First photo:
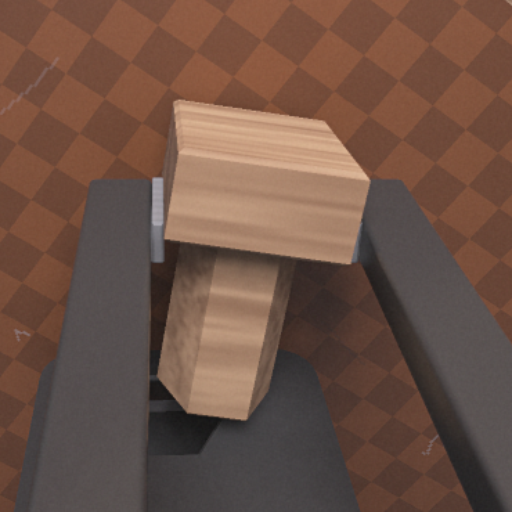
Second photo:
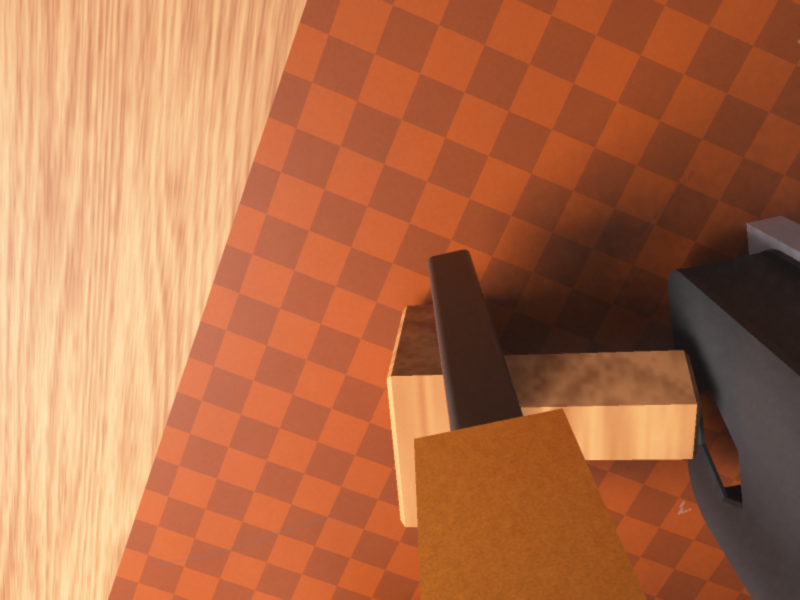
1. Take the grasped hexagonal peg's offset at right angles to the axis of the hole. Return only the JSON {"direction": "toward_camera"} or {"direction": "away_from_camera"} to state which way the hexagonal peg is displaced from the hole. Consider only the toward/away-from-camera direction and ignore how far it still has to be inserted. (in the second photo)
{"direction": "toward_camera"}

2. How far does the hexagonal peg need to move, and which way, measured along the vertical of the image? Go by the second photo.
10 mm toward the bottom

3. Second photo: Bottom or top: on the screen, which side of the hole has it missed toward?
top

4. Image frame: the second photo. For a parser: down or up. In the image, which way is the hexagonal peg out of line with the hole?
up

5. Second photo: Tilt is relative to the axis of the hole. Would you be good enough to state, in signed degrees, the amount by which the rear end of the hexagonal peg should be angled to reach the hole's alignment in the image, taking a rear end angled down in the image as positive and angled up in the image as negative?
+10°
